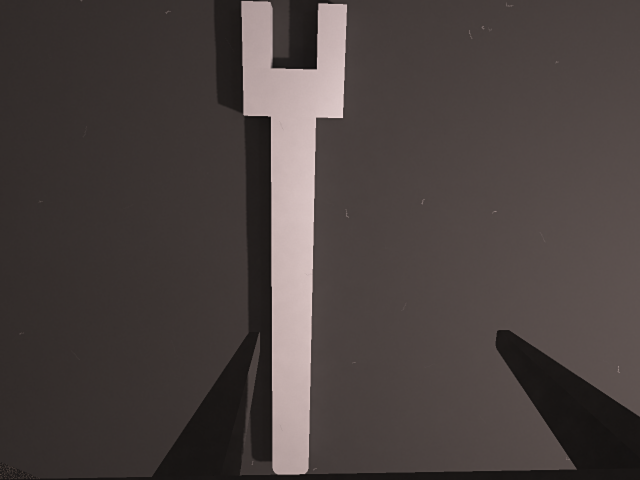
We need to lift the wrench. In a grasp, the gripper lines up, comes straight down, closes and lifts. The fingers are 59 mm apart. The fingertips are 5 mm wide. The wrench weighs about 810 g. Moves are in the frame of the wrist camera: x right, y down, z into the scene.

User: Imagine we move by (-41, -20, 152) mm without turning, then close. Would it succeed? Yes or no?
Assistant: Yes
